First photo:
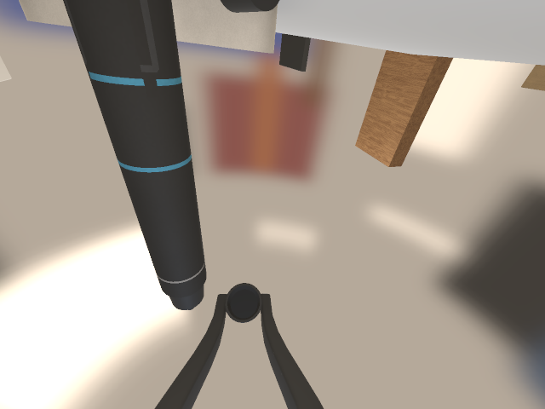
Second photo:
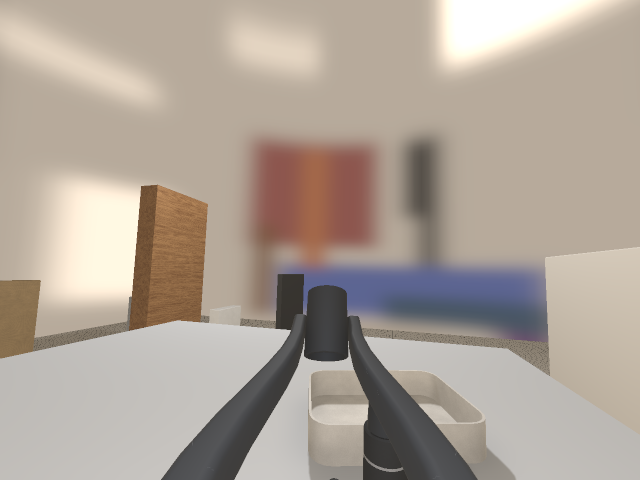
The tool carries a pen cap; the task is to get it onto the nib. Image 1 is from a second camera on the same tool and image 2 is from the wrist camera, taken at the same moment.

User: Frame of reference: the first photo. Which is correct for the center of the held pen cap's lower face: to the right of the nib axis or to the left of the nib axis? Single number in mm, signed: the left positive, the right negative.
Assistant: -26
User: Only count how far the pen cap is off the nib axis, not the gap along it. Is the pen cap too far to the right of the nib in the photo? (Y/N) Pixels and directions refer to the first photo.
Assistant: Y
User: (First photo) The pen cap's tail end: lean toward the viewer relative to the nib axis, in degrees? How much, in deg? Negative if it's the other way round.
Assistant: -29
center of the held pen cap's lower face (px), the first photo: (243, 302)
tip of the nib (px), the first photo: (190, 305)
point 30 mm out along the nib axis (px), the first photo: (196, 334)
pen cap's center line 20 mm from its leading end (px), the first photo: (244, 303)
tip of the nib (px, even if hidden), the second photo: (386, 375)
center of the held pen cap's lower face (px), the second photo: (326, 356)
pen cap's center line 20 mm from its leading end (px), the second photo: (326, 314)
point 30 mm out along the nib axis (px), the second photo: (386, 305)
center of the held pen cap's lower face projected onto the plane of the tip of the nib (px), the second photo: (325, 369)
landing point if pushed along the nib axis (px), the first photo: (244, 296)
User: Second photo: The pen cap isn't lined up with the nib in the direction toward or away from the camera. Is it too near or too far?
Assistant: Too far
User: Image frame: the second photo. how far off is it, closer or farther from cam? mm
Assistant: farther, 2 mm
